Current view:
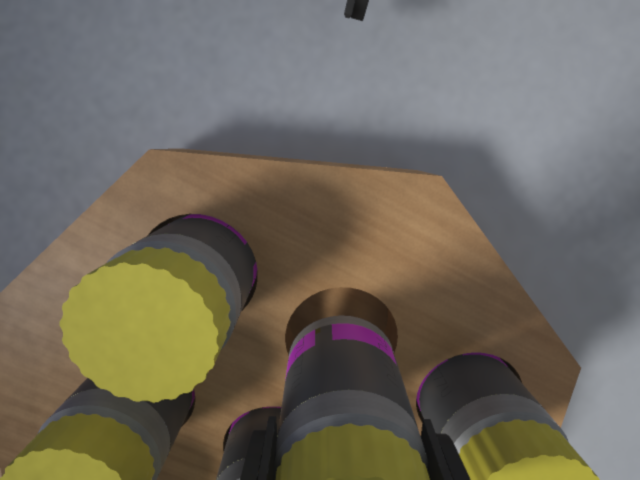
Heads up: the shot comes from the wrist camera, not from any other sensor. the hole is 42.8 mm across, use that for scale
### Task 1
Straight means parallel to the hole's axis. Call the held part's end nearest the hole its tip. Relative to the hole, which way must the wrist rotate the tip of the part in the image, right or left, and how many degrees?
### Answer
Left, 1.7 degrees

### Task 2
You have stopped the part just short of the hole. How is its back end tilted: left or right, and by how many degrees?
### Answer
Left, 1.7°

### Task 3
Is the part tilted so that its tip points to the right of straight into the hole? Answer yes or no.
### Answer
yes

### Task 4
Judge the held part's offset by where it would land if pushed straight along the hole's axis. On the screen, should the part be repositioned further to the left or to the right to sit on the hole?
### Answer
It should be repositioned further to the right.

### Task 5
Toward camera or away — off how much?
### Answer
7 mm away from the camera.

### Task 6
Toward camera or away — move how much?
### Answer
7 mm toward the camera.

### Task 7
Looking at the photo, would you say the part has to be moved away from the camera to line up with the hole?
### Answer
No

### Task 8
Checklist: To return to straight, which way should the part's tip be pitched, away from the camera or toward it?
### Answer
The tip should be pitched 2.8° away from the camera.
